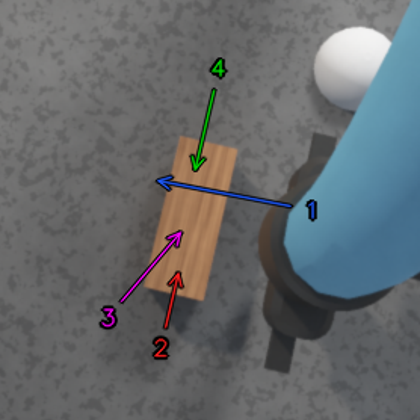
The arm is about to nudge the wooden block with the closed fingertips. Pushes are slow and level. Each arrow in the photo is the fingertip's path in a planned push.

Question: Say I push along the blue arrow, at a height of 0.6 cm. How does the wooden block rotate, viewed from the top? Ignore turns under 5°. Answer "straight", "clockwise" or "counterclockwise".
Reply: counterclockwise
